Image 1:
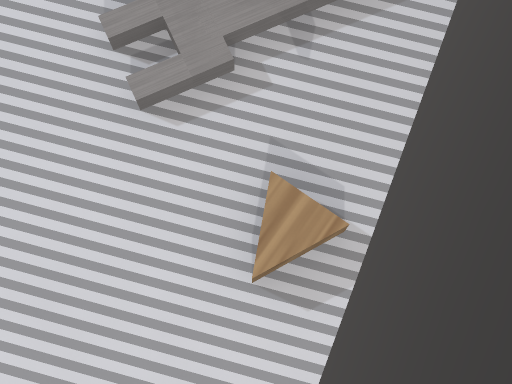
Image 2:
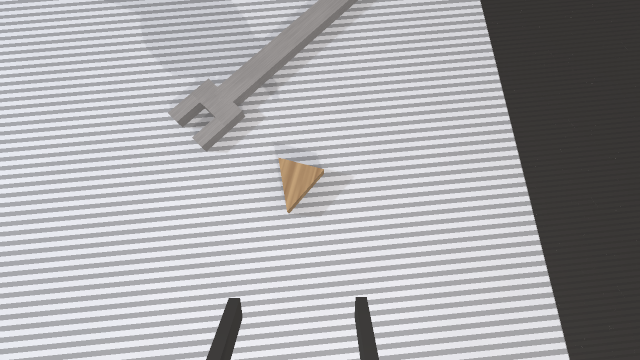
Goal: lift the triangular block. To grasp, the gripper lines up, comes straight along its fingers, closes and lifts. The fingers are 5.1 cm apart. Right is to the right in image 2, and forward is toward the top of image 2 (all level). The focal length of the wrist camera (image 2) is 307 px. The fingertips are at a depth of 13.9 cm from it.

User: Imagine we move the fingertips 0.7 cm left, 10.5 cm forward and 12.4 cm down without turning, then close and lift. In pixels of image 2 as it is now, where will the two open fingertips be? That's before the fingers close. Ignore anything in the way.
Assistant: (274, 159) and (329, 159)

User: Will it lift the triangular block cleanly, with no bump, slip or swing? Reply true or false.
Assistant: false

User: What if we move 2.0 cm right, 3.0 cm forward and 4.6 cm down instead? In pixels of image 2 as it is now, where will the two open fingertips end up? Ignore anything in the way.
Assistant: (295, 240) and (378, 239)

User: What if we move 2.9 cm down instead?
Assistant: (255, 296) and (348, 295)

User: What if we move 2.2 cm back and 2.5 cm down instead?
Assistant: (251, 343) and (350, 342)

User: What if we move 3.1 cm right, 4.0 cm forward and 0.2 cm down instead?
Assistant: (310, 218) and (415, 218)

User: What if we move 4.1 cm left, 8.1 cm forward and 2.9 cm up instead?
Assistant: (137, 112) and (259, 111)

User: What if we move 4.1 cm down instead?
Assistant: (259, 293) and (346, 292)
